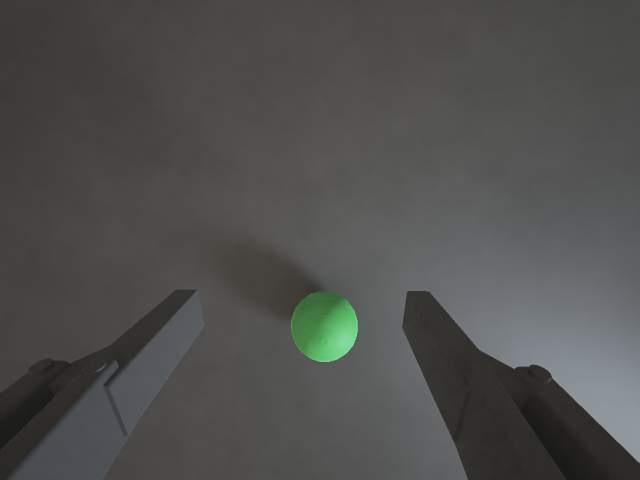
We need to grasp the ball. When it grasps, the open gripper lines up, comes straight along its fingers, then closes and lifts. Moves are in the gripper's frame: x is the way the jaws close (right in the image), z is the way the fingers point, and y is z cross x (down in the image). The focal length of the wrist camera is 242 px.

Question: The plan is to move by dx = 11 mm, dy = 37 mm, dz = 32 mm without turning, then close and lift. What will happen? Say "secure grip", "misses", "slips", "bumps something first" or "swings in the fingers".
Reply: secure grip

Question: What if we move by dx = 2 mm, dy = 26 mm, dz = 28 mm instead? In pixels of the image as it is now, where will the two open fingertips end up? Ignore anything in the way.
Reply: (233, 316) and (388, 318)

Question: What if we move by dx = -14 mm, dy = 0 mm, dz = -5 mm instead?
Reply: (164, 314) and (375, 316)

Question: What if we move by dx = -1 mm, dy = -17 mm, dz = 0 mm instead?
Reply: (191, 276) and (405, 277)

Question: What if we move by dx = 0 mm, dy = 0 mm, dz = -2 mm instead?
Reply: (197, 311) and (405, 313)

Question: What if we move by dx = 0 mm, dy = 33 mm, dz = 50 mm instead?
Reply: (243, 305) and (376, 306)

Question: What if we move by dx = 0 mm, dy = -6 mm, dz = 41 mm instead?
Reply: (231, 259) and (384, 260)

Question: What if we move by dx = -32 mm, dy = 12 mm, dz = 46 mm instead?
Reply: (189, 281) and (331, 282)
